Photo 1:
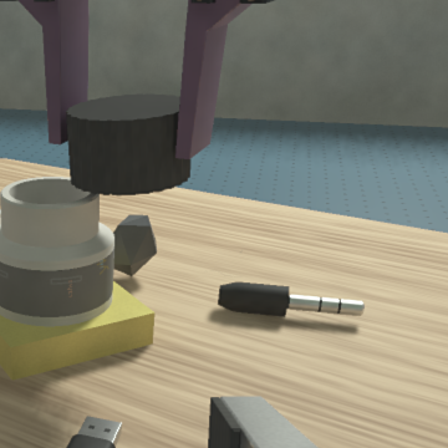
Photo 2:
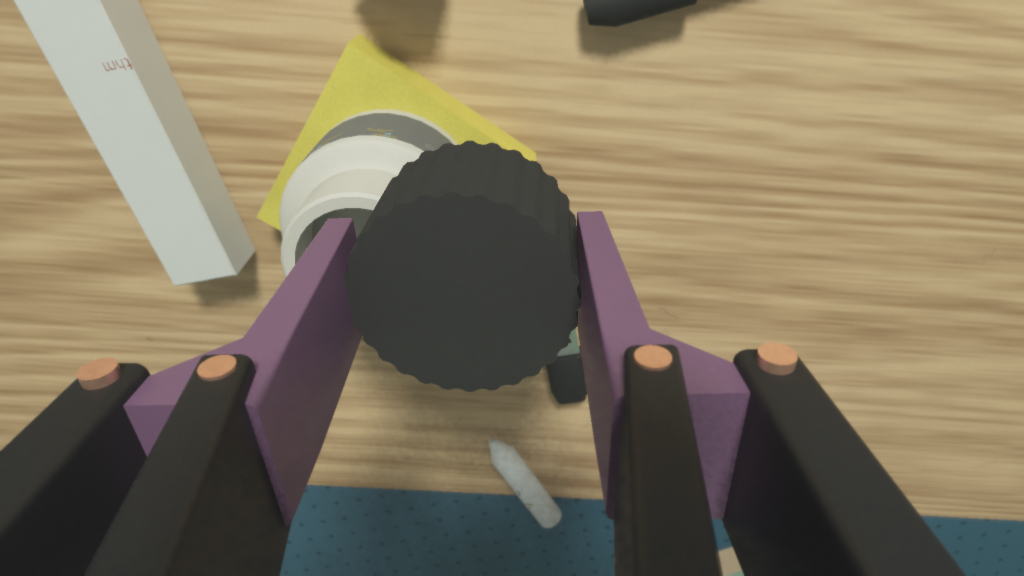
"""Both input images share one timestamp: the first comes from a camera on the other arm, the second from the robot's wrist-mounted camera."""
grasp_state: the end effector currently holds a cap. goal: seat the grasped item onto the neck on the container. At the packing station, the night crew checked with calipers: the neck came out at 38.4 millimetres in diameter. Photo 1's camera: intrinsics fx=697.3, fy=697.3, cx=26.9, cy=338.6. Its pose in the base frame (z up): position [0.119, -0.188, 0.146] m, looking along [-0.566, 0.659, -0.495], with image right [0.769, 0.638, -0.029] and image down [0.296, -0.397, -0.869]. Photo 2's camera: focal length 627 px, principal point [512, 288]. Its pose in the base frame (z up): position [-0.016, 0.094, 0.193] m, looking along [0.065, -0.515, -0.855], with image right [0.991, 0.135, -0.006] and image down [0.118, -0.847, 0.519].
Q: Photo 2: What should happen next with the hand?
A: Tilt the cap's rear end 2.6° right and 2.2° toward the camera, pivoting on its leading end. Shift the cap 23.1 mm left and 19.5 mm away from the camera. Then push it straight on.
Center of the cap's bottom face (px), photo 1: [129, 176]
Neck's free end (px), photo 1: [49, 190]
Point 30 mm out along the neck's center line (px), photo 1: [48, 110]
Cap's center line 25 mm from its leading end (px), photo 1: [128, 107]
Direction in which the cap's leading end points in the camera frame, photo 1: [0.09, 0.87, 0.48]
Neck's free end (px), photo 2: [361, 268]
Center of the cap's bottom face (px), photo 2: [476, 237]
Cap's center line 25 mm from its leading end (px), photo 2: [462, 300]
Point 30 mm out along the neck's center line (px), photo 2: [329, 343]
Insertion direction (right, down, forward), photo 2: [0.01, -0.52, 0.85]
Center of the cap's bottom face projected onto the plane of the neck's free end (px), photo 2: [478, 226]
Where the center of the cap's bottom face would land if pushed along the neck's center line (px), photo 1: [129, 192]
